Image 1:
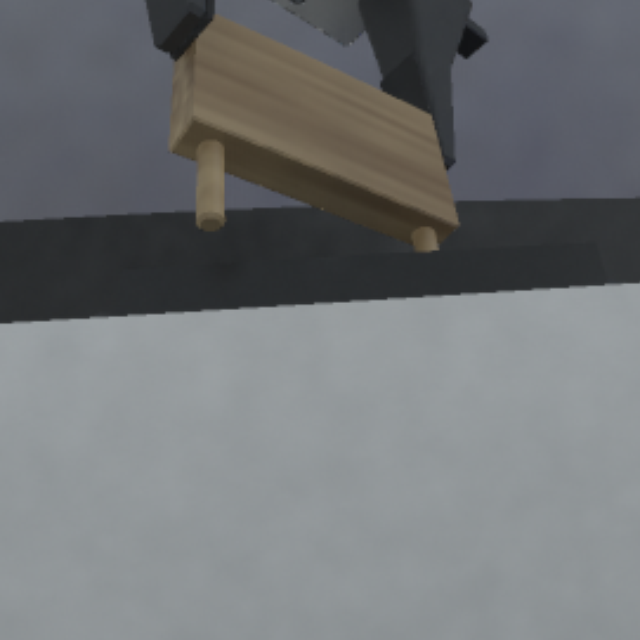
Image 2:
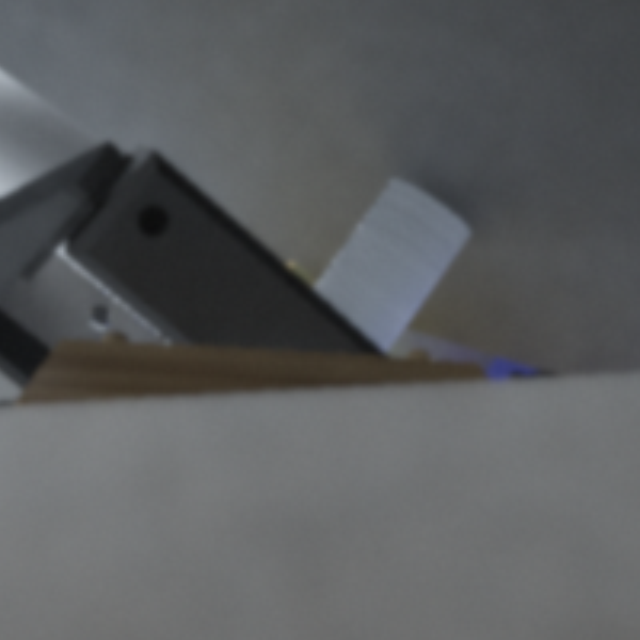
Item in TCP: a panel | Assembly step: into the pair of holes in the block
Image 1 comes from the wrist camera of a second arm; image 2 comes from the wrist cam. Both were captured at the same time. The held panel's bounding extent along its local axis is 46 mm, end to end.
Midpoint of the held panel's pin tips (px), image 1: (333, 267)
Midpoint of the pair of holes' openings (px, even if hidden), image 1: (317, 303)
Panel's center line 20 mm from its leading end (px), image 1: (321, 174)
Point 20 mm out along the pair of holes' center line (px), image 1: (319, 215)
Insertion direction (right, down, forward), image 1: [0.01, 0.72, -0.69]
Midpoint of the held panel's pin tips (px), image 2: (267, 352)
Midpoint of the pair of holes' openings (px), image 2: (265, 317)
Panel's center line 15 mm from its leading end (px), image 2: (268, 379)
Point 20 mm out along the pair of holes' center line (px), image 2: (290, 343)
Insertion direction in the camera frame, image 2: [-0.14, -0.23, 0.96]
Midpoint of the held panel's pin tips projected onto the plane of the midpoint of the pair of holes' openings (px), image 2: (262, 347)
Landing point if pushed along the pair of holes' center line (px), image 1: (333, 286)
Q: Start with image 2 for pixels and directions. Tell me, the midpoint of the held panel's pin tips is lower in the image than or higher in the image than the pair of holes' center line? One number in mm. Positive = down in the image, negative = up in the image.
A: 4.2
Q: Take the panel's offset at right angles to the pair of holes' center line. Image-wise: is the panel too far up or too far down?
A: Too far down
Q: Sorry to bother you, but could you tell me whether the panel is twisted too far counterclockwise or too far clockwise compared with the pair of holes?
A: Counterclockwise
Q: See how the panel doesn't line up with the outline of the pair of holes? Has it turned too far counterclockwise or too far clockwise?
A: counterclockwise
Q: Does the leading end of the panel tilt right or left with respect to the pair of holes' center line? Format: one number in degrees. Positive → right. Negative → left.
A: 8
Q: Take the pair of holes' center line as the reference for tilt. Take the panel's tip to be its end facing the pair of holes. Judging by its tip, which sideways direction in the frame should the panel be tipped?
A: Left
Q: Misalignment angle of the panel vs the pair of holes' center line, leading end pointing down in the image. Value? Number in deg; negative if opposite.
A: -2
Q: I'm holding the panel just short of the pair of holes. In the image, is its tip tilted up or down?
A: Up
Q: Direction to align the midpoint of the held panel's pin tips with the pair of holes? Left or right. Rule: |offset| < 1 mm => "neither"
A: neither
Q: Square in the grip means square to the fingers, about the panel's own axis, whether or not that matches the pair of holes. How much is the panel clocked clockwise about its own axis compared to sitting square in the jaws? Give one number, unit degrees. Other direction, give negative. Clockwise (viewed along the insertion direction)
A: 7
